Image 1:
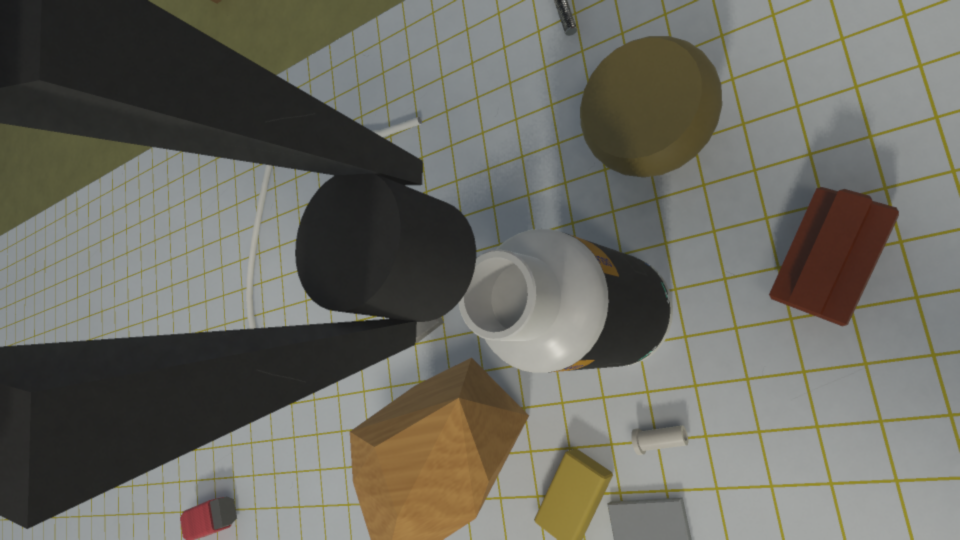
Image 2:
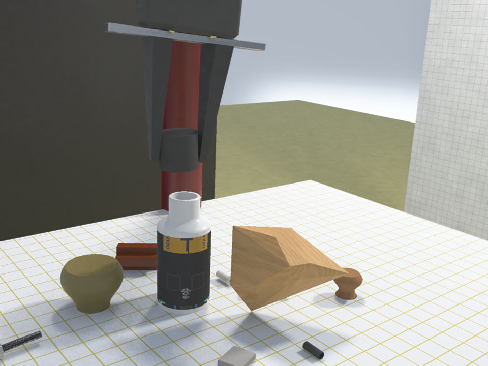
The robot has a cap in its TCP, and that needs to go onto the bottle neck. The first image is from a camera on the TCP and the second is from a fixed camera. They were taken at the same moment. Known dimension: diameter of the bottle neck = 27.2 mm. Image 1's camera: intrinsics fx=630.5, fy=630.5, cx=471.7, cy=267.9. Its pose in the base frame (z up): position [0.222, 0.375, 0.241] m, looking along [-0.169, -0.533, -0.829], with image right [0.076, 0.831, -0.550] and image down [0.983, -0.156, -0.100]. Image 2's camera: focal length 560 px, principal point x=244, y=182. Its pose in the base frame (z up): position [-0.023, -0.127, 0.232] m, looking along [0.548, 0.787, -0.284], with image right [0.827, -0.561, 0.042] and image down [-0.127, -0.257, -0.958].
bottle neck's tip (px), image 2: x=184, y=195
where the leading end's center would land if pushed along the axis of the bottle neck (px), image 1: x=481, y=270
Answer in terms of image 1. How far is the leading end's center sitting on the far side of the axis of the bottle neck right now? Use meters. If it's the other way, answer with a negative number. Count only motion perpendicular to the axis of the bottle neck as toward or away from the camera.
0.0059
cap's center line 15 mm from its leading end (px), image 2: x=178, y=149
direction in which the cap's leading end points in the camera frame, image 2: [0.00, 0.95, 0.31]
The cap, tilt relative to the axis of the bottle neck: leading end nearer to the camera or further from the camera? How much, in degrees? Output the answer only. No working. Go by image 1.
1° nearer
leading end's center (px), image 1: x=425, y=260
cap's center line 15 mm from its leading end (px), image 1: x=388, y=250
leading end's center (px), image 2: x=179, y=167
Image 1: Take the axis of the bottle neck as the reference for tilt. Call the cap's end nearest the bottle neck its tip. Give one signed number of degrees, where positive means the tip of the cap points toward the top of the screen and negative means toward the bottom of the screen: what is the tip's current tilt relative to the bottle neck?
-3
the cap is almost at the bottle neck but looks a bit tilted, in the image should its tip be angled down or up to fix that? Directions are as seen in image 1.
its tip should be angled up.
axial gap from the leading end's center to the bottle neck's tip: 0.0277 m
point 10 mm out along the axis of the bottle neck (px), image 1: x=476, y=292
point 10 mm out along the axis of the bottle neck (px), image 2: x=184, y=184
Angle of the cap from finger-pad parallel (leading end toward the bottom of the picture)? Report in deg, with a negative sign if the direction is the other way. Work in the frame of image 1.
8
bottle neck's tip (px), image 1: x=494, y=294
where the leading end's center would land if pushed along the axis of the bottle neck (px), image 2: x=178, y=198
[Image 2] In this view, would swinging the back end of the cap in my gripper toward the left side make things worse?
Yes
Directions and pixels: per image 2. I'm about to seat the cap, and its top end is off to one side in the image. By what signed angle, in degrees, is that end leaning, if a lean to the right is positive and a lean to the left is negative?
-3°
